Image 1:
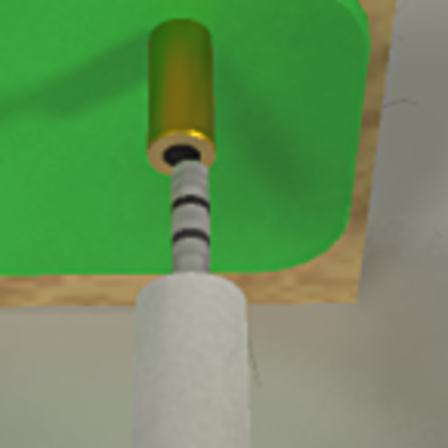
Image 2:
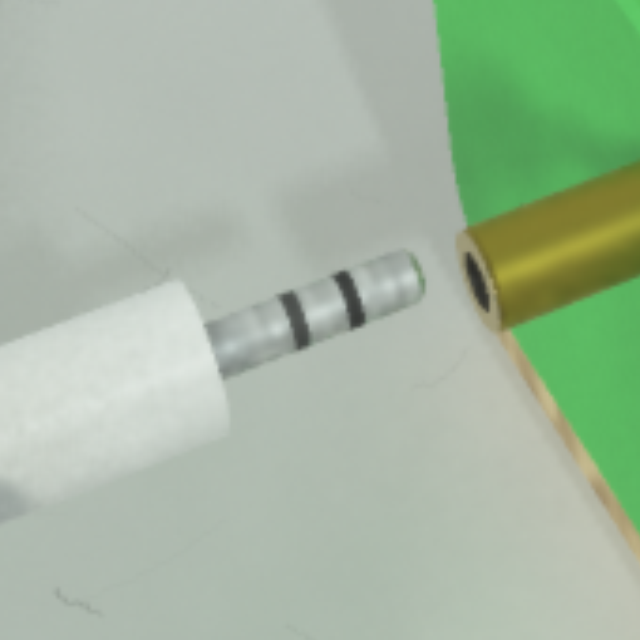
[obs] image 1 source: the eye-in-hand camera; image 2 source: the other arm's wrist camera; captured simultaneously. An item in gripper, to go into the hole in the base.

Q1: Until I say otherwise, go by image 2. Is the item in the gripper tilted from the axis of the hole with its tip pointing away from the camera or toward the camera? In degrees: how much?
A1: Toward, 1°
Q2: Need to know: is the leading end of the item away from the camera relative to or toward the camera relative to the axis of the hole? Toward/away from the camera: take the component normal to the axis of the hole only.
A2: Toward
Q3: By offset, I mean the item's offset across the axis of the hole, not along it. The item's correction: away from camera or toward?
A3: Away from the camera.
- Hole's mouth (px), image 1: (181, 155)
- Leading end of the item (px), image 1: (190, 168)
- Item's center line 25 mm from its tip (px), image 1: (190, 428)
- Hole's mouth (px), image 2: (478, 282)
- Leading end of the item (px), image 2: (418, 272)
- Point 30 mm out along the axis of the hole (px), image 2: (13, 466)
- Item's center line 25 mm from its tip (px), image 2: (23, 426)
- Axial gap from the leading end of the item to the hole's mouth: 4.1 mm
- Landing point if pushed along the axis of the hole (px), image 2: (478, 248)
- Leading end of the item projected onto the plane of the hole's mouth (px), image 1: (190, 133)
